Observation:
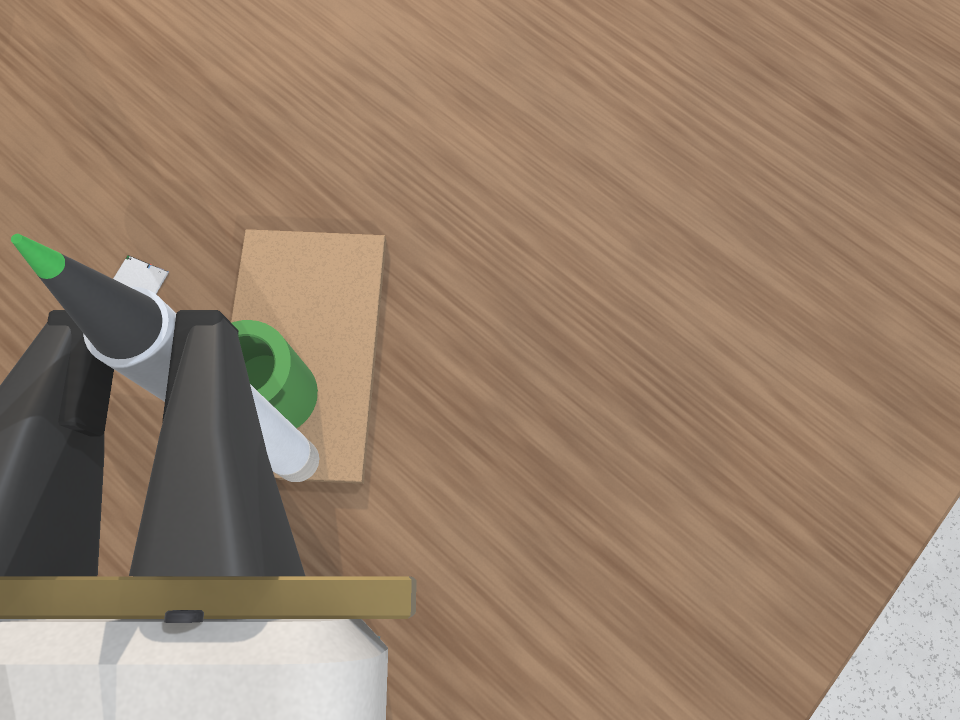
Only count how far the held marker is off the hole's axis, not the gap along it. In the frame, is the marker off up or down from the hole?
down
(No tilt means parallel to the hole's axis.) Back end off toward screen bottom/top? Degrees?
Toward screen top, 1.8°
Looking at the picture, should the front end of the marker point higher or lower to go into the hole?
higher
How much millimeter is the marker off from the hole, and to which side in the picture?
23 mm to the right
